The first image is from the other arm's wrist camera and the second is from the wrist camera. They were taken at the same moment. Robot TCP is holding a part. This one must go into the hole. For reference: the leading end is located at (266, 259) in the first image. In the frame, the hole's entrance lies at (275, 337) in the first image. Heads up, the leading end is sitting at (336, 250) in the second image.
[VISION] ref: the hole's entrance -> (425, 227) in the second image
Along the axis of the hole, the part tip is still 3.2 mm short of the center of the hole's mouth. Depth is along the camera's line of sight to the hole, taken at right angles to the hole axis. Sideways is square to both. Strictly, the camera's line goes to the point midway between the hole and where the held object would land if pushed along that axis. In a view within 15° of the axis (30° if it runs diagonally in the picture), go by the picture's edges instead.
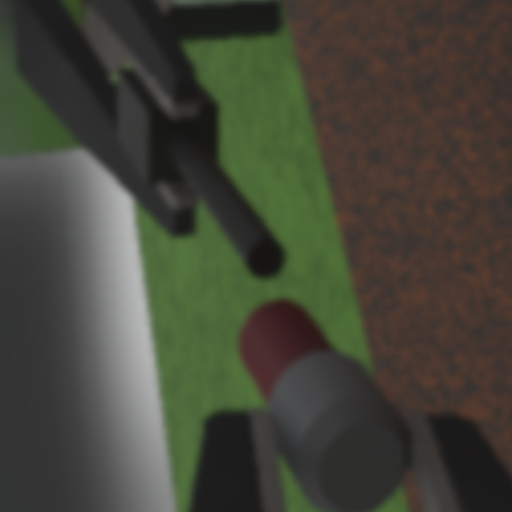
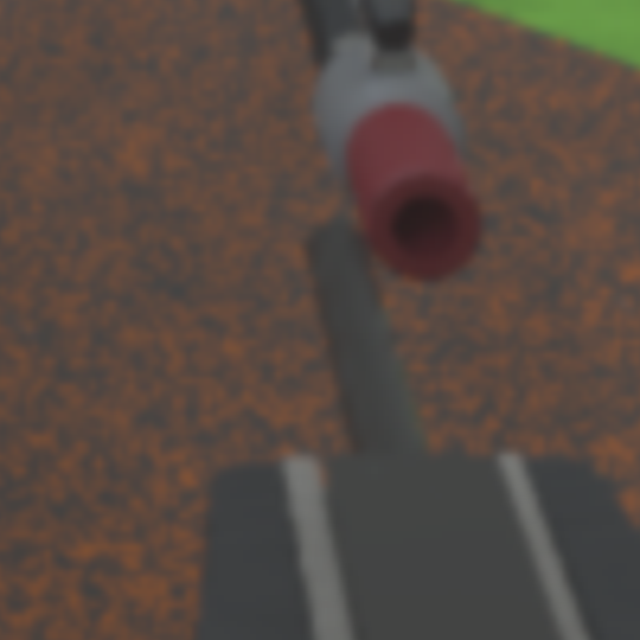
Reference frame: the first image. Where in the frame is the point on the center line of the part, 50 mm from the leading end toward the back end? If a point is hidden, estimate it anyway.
(155, 106)
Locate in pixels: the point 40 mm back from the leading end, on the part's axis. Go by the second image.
(427, 589)
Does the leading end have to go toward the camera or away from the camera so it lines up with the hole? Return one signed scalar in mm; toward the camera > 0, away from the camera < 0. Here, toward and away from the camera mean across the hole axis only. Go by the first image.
-7
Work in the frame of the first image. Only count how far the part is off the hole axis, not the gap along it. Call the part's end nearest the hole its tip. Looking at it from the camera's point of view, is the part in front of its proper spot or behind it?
front
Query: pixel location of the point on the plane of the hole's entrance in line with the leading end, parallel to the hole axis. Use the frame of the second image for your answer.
(330, 230)
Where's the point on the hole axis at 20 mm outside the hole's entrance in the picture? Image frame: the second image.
(475, 367)
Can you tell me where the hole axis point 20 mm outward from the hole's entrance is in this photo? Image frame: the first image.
(222, 256)
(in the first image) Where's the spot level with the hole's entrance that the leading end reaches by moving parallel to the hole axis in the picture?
(276, 272)
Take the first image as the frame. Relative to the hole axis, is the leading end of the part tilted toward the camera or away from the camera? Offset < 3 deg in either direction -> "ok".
ok
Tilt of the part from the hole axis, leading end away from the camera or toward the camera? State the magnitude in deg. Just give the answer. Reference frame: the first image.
0 deg
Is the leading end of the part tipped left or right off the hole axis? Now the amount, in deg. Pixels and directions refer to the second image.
0 deg
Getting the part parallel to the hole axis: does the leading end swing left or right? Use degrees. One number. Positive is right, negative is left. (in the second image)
0
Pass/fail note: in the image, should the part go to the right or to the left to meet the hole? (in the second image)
To the right
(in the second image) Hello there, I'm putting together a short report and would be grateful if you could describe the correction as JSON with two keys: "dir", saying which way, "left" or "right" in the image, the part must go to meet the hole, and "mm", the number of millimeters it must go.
{"dir": "right", "mm": 8}
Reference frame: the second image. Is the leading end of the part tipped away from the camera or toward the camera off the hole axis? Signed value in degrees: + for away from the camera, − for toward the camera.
0
